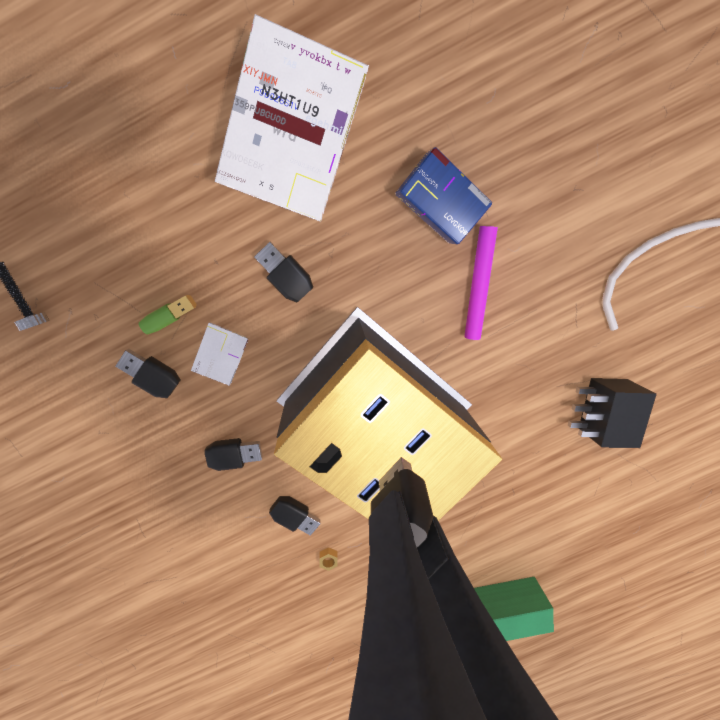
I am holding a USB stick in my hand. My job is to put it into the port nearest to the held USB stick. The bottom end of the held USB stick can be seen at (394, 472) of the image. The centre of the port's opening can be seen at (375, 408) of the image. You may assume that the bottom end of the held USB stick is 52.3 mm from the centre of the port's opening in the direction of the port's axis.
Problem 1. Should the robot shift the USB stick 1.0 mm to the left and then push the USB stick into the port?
Not yet. Swing the USB stick's tail end 5° to the right, pivoting on its tip. Roll it 3° clockwise, as seen from its tail end. Then make that move, and guide it straight in.
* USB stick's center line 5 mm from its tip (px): (395, 480)
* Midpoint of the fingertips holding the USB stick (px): (402, 514)
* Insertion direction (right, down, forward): [-0.08, -0.31, 0.95]
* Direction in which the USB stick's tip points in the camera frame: [0.01, -0.30, 0.96]
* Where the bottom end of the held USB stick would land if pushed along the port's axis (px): (377, 407)
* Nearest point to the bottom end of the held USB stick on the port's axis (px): (392, 473)
